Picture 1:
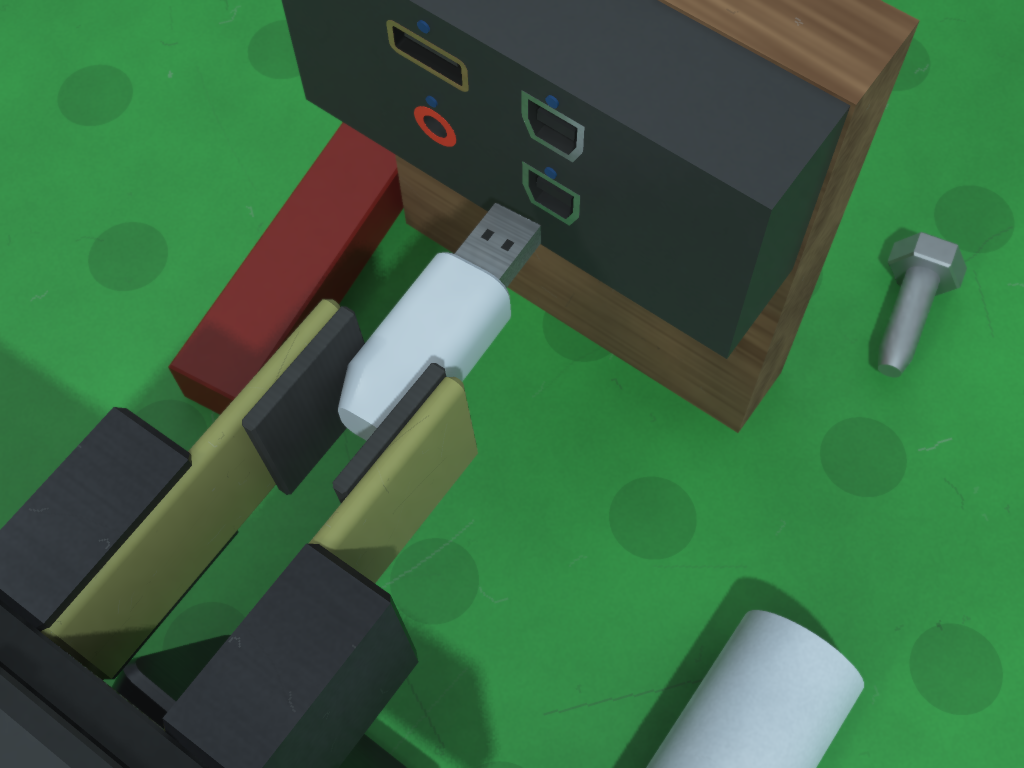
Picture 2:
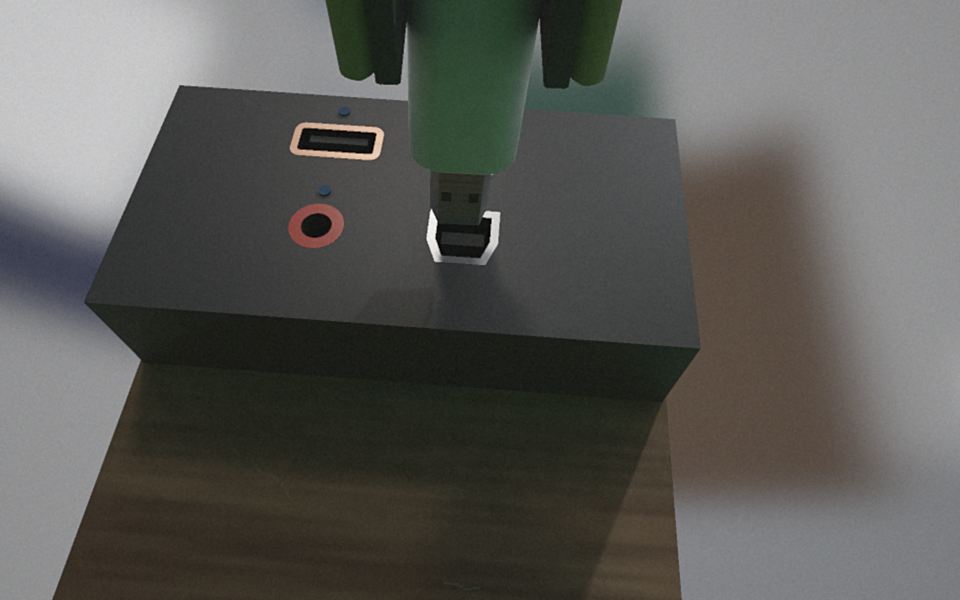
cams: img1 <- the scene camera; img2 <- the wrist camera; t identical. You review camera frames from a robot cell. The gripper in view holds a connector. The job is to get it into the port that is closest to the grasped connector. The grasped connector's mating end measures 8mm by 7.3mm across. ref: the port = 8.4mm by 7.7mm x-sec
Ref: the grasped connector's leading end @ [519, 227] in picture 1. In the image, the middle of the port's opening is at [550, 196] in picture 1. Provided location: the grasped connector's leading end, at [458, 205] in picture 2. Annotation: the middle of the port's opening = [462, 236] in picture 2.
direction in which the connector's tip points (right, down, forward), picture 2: [-0.08, 0.54, 0.84]
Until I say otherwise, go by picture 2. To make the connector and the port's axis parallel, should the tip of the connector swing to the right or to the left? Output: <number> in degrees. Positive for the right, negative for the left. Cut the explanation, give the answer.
3
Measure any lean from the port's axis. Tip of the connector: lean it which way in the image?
Right
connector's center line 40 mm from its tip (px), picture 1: [363, 428]
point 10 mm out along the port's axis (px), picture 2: [462, 193]
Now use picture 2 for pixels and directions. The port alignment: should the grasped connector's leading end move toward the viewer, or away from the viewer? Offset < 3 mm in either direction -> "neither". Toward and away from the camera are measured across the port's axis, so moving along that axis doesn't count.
neither
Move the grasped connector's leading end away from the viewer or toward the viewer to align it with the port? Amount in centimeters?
0.0 cm
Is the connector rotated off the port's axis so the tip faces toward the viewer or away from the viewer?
toward
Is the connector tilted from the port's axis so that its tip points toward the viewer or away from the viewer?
toward
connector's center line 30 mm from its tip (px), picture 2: [472, 10]
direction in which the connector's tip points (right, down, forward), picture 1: [0.55, -0.74, 0.39]
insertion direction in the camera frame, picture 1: [0.59, -0.74, 0.33]
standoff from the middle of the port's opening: 0.7 cm
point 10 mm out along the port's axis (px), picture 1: [512, 242]
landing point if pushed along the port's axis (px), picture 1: [547, 194]
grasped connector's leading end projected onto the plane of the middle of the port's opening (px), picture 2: [458, 235]
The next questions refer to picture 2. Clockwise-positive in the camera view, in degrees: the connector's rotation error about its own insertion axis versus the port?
-4°
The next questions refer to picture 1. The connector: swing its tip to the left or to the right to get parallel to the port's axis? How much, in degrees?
right, 2 deg
